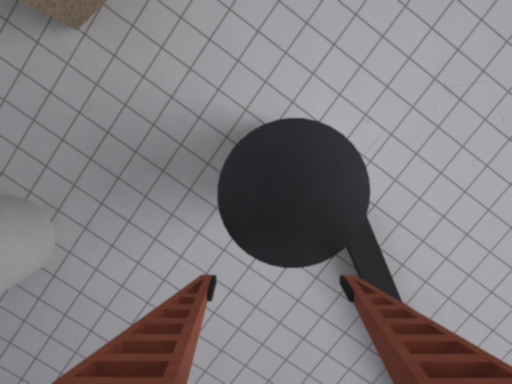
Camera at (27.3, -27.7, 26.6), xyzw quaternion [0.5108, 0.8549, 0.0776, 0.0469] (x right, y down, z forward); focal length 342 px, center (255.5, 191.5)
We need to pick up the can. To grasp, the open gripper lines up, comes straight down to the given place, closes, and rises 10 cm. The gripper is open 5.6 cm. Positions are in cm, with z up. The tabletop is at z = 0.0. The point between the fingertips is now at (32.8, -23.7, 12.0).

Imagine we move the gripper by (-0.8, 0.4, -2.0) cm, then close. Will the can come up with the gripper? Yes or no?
No
